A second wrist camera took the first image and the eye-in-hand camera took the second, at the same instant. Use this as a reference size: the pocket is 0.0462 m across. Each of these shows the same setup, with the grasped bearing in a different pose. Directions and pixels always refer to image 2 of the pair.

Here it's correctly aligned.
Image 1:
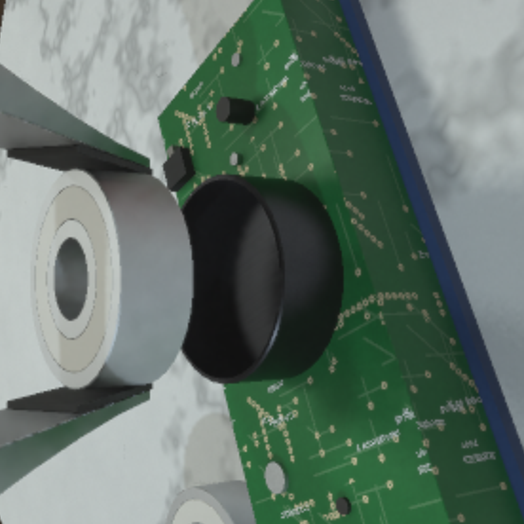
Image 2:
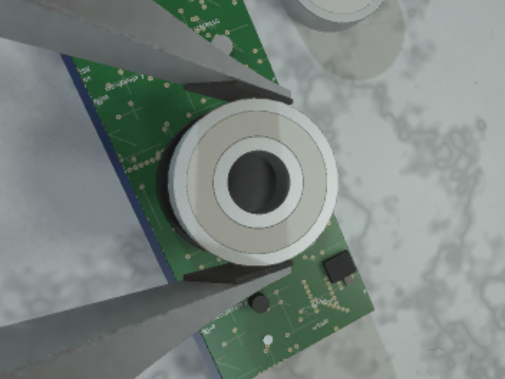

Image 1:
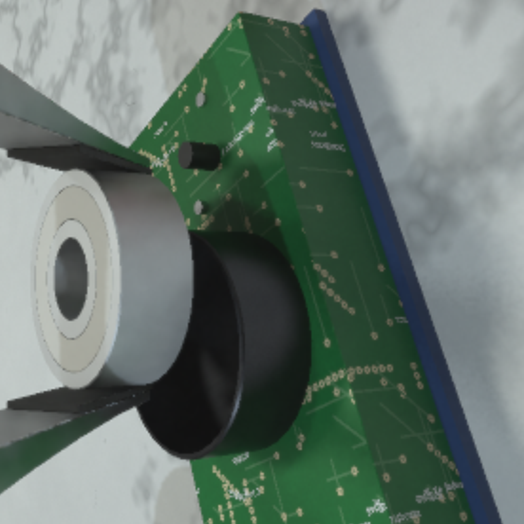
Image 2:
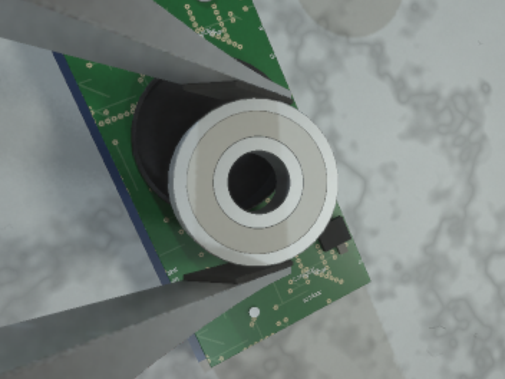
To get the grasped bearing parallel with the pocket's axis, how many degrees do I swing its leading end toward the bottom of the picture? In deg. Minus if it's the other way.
0
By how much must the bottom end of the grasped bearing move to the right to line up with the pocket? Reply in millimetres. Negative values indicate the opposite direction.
-8.5
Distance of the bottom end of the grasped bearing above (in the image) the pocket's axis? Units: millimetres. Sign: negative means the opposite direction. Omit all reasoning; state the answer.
-13.8
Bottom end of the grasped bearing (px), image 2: (247, 182)
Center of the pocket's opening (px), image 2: (216, 135)
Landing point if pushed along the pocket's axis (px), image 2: (244, 182)

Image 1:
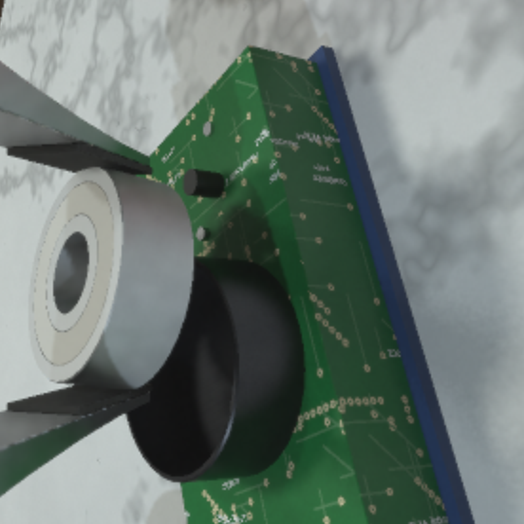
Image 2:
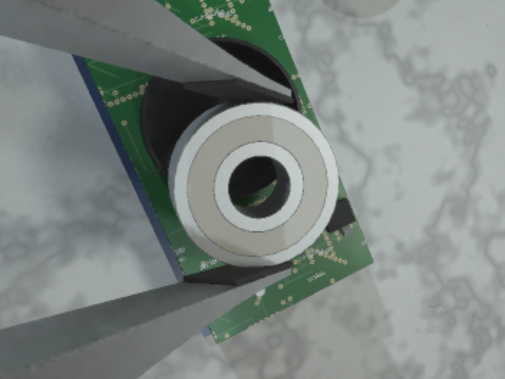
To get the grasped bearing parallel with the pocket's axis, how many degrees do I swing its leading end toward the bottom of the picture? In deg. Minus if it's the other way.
7
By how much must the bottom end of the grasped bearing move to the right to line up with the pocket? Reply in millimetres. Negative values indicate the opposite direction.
-5.4
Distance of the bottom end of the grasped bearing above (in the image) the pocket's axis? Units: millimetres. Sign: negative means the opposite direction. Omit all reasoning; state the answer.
-17.5
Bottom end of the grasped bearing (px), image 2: (247, 177)
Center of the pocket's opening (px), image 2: (225, 118)
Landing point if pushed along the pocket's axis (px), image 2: (243, 176)

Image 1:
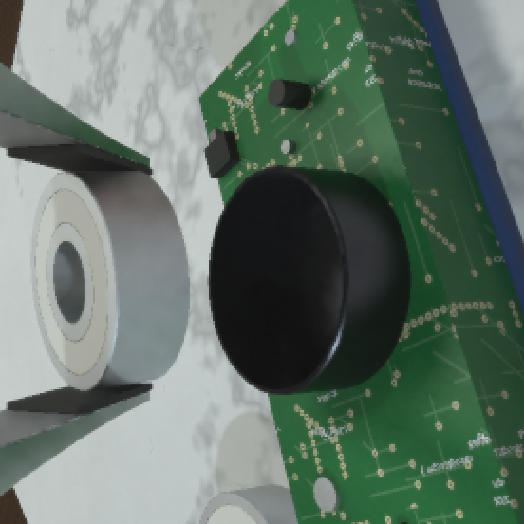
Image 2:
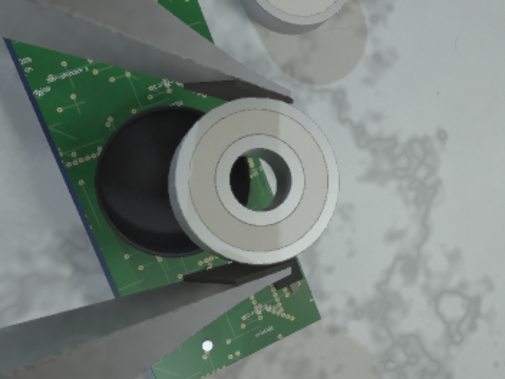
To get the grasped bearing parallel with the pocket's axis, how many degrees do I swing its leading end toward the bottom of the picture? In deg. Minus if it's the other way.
-5
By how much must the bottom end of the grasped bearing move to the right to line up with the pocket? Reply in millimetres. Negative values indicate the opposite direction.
-18.5
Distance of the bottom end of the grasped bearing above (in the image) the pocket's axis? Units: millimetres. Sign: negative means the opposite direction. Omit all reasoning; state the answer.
-1.1
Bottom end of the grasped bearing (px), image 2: (248, 184)
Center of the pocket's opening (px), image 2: (176, 181)
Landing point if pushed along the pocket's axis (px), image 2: (233, 184)
